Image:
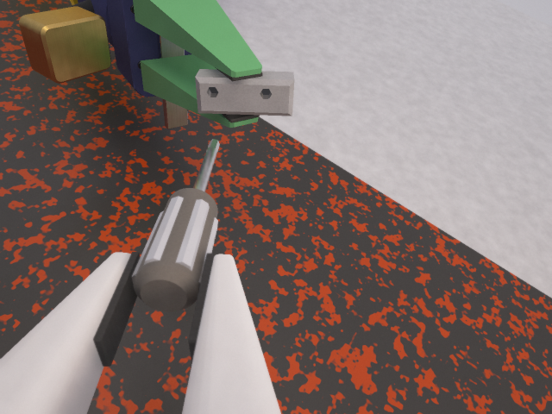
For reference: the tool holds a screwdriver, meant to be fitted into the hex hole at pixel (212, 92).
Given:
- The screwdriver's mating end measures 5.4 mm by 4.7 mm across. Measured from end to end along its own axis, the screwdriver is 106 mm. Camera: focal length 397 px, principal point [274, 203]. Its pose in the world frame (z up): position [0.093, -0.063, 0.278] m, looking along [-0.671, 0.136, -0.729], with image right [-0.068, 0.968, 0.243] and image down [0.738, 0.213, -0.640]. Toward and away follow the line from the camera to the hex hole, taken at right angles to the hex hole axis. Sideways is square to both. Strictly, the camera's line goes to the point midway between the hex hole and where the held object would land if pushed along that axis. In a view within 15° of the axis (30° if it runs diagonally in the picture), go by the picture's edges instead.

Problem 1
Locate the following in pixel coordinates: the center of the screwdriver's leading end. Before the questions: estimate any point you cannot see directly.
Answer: [214, 143]

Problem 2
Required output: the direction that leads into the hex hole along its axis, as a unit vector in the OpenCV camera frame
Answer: [0.01, -0.56, 0.83]

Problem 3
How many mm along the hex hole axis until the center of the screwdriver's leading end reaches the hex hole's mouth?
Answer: 1.5 mm

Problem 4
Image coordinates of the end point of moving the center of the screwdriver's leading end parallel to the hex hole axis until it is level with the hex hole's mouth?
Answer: [215, 141]

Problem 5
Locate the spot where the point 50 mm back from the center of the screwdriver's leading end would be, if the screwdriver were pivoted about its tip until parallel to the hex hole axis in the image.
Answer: [199, 194]

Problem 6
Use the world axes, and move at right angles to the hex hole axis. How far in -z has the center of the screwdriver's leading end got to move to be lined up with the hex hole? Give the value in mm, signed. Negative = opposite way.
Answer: -25.0

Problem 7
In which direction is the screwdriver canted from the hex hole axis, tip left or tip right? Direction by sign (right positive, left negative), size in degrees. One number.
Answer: 1

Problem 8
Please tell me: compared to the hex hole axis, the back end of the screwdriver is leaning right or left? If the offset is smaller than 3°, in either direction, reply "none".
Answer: none

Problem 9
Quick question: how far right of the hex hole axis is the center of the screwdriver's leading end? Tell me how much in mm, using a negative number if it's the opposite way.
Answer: 9.3

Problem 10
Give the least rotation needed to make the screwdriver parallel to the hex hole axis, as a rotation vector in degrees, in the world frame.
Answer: [0, 0, 1]

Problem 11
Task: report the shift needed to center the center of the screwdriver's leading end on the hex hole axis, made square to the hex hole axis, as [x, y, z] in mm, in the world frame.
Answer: [-6.3, -5.7, 25.0]

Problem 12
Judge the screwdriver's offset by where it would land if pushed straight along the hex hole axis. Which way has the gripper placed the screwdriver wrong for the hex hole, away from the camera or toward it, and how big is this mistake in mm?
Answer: Away from the camera, 24.7 mm.

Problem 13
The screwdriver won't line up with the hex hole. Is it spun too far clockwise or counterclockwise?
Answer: It's spun 15° too far clockwise.

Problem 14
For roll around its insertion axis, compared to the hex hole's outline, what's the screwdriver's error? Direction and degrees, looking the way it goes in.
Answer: Clockwise 15°

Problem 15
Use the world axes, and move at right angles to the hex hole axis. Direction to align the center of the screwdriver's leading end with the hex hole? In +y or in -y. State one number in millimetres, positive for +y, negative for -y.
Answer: -5.7

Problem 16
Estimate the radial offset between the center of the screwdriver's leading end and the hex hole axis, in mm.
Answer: 26.4 mm
